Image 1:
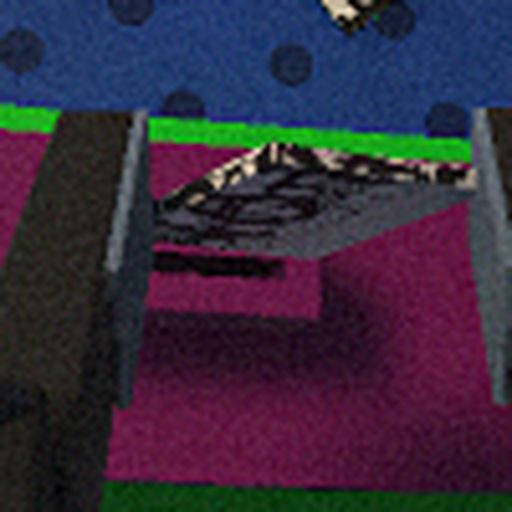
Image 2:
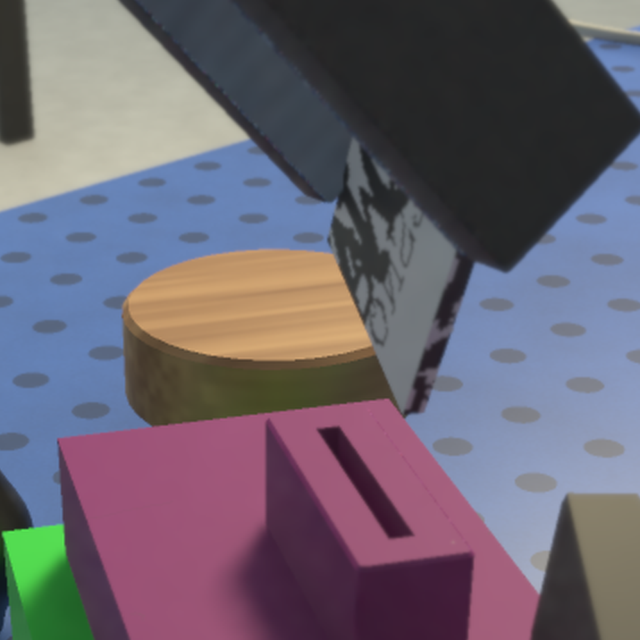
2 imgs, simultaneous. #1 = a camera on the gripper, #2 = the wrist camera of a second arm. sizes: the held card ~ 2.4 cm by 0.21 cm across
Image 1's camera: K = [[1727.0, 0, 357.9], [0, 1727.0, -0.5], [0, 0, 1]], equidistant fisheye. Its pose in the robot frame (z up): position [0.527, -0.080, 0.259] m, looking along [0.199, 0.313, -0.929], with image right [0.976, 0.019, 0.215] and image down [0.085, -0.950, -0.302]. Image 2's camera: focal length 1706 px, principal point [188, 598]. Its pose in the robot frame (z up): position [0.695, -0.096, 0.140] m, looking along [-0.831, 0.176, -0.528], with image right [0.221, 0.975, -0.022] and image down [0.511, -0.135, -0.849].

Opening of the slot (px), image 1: [183, 263]
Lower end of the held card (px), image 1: [218, 240]
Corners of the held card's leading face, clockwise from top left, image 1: [118, 219], [312, 241], [313, 259], [118, 238]
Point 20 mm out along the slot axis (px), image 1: [205, 234]
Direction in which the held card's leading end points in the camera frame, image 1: [-0.55, 0.32, 0.77]
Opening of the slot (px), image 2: [362, 479]
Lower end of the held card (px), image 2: [373, 324]
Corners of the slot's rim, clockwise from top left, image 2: [315, 428], [339, 425], [415, 535], [389, 539]
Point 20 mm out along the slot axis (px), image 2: [369, 291]
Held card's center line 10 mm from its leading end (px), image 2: [397, 241]
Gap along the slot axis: 17.4 mm
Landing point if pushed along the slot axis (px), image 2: [367, 487]
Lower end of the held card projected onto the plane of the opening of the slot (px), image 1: [198, 265]

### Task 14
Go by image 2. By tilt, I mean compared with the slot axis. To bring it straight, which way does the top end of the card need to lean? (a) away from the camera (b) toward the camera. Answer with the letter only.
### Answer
a

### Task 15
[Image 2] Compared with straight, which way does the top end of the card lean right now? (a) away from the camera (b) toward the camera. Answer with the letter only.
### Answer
b

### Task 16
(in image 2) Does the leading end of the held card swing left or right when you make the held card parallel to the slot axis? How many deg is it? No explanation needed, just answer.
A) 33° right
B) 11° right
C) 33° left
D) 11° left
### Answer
B

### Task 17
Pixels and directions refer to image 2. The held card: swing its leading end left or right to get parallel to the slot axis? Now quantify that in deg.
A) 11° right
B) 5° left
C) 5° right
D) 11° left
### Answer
A

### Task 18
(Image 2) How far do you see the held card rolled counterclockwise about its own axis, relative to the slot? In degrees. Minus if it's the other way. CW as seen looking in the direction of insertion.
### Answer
+2

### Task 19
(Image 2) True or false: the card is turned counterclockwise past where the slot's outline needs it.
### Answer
True

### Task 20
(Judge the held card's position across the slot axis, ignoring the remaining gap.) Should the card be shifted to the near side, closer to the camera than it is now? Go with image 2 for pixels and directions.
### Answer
No

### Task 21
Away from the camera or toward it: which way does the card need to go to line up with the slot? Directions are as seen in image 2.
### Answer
away

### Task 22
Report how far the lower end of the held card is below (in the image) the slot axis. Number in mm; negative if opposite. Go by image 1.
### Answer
+0.2
